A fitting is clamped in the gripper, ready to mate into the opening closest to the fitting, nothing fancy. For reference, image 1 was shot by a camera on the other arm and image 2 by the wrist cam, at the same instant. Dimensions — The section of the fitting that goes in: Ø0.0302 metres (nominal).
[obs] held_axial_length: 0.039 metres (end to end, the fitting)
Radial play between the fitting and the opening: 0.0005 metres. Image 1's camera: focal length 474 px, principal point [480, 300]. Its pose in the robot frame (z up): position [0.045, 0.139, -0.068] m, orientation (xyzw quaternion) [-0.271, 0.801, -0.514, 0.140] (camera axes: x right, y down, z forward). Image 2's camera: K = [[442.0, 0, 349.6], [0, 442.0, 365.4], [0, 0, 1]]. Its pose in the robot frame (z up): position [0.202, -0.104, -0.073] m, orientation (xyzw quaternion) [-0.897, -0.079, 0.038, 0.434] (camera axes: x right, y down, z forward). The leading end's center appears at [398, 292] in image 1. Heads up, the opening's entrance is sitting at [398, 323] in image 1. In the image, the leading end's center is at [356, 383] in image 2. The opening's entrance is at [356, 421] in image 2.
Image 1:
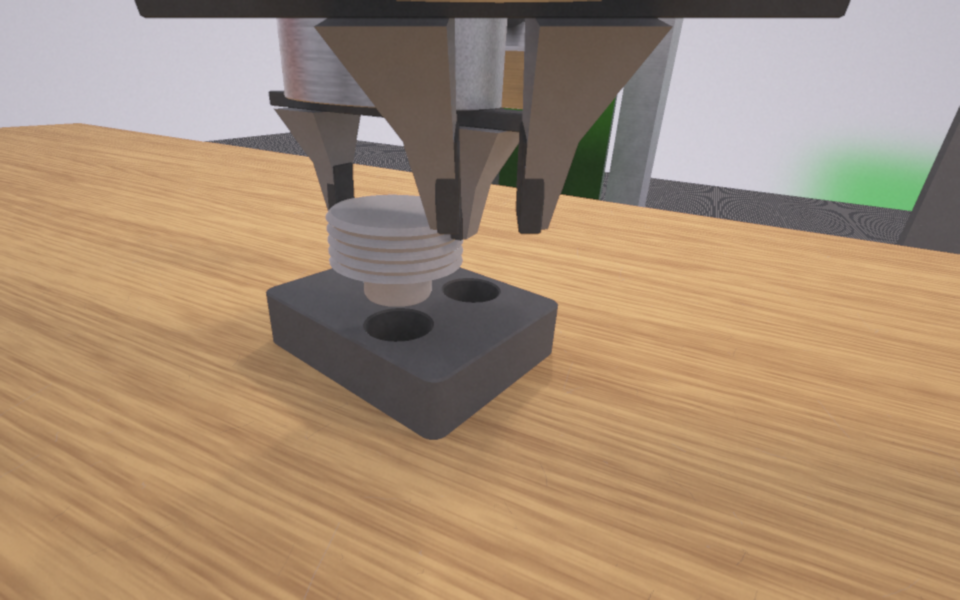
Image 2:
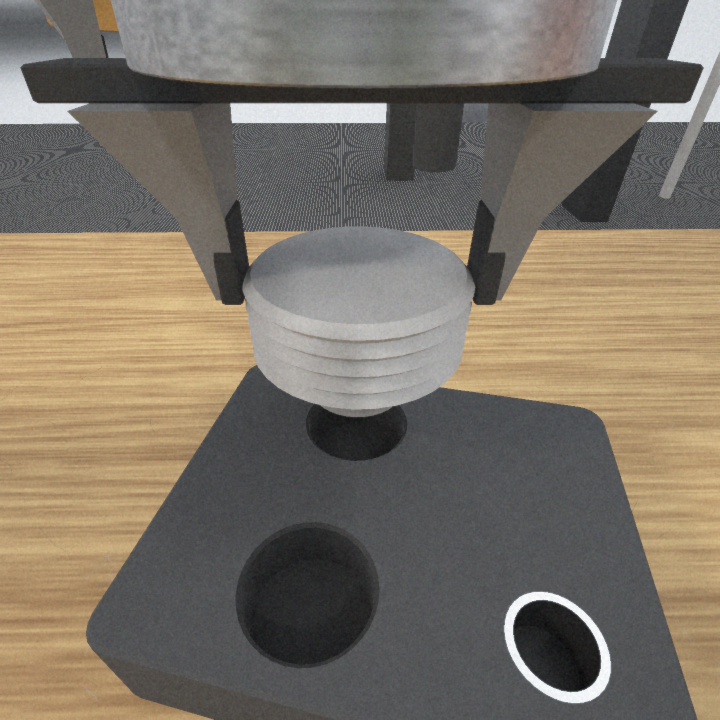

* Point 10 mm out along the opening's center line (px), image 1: [398, 304]
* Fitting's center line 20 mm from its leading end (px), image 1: [397, 251]
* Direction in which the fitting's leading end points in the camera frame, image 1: [-0.05, 0.90, 0.43]
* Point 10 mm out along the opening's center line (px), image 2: [356, 398]
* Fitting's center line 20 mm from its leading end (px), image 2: [357, 328]
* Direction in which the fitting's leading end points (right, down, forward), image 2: [0.00, 0.78, 0.62]
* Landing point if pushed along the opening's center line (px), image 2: [356, 421]
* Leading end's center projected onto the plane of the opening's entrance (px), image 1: [398, 323]
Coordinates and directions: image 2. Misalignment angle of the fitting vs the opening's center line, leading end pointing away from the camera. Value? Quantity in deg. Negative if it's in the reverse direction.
0
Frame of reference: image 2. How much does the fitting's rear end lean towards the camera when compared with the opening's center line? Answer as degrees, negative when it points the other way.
0
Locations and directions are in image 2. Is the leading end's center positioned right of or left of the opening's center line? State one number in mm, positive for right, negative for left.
0.0
